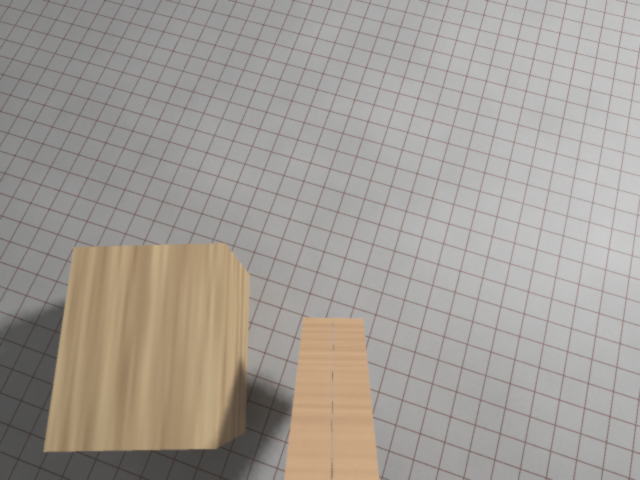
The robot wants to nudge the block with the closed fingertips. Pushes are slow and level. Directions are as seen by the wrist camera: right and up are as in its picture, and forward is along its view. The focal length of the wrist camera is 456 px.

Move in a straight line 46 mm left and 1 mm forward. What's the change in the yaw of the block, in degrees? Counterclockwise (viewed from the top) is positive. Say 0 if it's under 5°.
0

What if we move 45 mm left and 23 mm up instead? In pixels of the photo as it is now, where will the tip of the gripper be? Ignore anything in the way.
[182, 266]

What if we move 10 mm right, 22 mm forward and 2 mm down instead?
[358, 334]

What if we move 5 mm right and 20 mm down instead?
[348, 410]

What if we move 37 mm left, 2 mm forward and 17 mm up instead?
[211, 286]

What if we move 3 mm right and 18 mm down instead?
[342, 402]

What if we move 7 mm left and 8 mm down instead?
[308, 372]
